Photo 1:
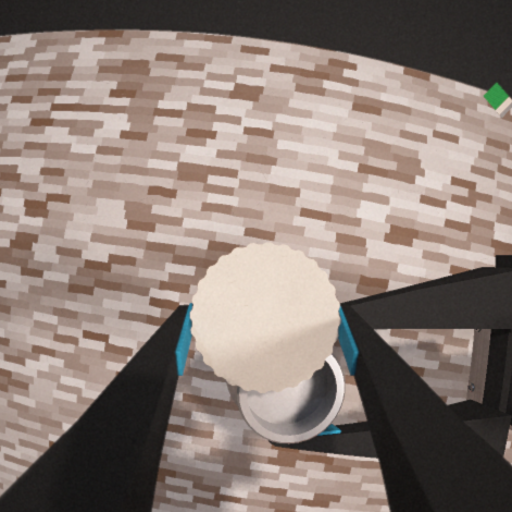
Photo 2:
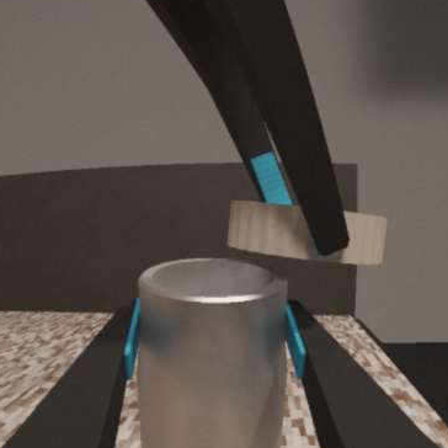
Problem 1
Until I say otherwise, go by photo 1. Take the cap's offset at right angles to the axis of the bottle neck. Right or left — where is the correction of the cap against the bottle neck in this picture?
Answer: Right
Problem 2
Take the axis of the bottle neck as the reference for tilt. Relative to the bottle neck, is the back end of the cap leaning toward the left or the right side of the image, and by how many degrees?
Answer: Toward the left side, 7.5 degrees
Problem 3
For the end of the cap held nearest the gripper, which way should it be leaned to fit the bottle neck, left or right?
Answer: right
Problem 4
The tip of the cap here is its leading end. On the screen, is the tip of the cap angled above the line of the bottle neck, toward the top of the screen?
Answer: No
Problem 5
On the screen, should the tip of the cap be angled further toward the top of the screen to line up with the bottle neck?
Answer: Yes
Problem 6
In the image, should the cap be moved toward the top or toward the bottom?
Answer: Bottom
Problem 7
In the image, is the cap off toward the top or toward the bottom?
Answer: Top
